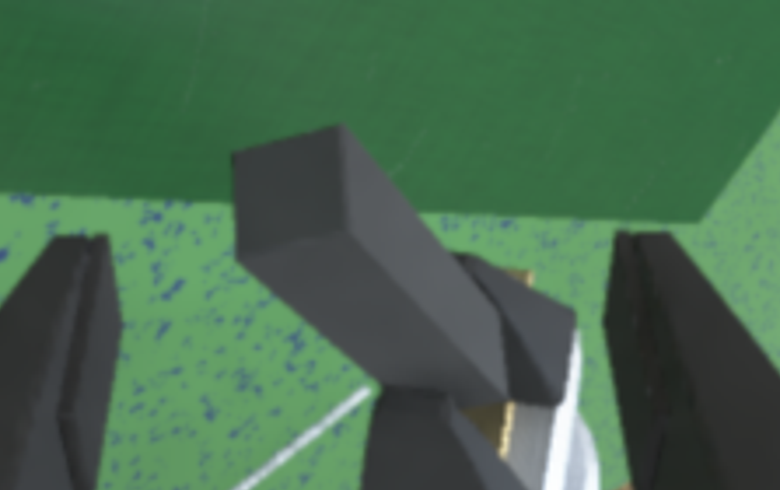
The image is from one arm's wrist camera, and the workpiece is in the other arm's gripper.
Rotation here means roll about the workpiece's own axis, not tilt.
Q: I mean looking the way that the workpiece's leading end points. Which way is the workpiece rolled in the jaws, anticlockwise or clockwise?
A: clockwise

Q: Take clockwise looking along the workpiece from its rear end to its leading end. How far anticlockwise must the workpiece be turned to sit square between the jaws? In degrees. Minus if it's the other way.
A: 15.5
